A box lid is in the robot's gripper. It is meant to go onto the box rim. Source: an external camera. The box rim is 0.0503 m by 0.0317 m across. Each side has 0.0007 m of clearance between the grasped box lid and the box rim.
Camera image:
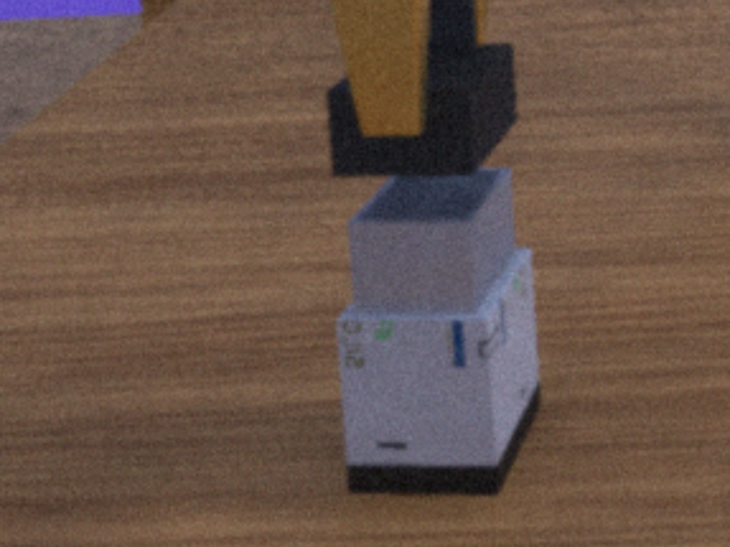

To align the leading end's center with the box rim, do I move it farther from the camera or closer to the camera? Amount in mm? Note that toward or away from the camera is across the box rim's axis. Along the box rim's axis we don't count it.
Hard to tell from this view: probably between 3.0 mm closer and 8.0 mm farther. I'd look again from closer, or from another side.
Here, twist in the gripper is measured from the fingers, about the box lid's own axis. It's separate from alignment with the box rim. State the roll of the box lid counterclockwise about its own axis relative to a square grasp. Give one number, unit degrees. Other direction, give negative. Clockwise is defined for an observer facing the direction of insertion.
0
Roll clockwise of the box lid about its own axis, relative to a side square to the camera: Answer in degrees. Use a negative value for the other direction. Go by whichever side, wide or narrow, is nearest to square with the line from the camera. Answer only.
+15
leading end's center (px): (429, 148)
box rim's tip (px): (432, 193)
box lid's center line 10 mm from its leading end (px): (426, 111)
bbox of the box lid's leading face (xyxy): [332, 121, 517, 177]
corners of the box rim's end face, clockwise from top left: (398, 168), (510, 167), (470, 221), (347, 222)
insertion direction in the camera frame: [0.05, 0.99, 0.15]
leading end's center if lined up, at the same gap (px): (429, 148)
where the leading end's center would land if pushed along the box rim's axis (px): (432, 193)
